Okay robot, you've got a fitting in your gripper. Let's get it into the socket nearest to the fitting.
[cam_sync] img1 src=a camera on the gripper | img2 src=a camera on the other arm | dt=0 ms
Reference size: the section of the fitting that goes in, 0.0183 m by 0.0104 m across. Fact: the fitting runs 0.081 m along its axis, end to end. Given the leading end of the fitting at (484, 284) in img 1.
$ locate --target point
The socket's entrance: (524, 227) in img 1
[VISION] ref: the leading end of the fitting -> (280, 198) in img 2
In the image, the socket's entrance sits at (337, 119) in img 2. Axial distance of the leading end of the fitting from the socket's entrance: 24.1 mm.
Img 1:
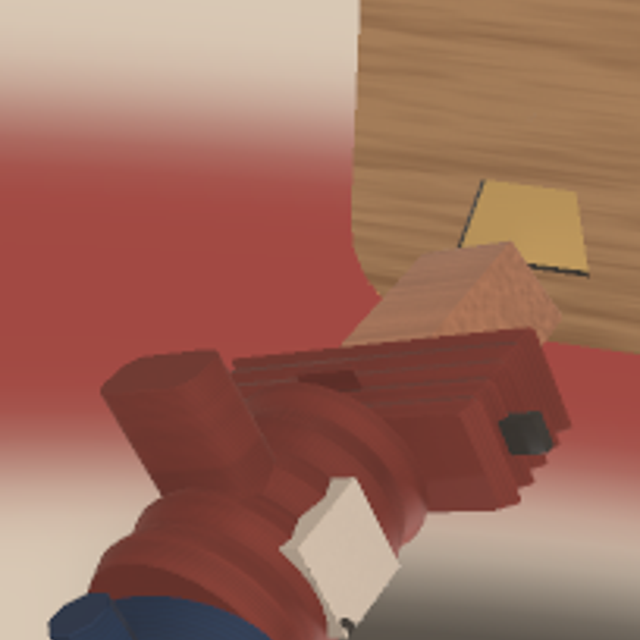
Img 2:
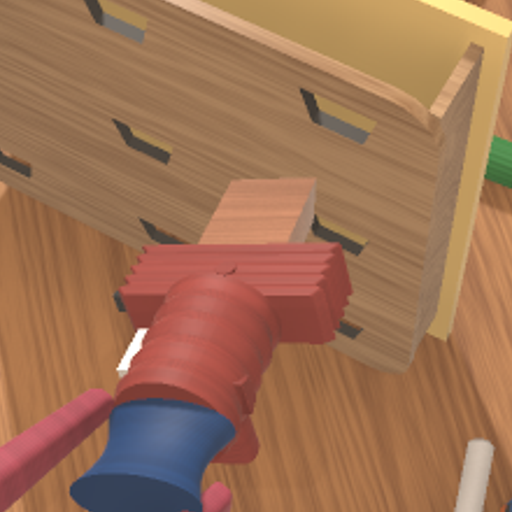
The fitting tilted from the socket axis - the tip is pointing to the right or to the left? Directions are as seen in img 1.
Right
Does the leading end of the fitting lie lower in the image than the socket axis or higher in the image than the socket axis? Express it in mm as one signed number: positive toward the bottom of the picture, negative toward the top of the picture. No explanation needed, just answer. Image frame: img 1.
3
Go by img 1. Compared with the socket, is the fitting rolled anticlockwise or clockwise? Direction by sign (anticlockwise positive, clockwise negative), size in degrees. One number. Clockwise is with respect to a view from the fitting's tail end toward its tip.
21
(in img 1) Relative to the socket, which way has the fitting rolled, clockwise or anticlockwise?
Anticlockwise
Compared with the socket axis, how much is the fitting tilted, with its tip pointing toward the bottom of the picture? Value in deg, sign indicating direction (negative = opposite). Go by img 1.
-20
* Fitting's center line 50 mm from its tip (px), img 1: (265, 548)
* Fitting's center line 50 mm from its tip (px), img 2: (199, 366)
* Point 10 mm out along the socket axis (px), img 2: (314, 154)
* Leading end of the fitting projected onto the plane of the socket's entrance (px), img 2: (337, 111)
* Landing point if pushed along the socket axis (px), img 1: (523, 248)
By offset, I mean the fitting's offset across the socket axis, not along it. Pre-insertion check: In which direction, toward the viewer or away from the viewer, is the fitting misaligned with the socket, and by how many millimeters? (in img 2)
Toward the viewer, 3 mm
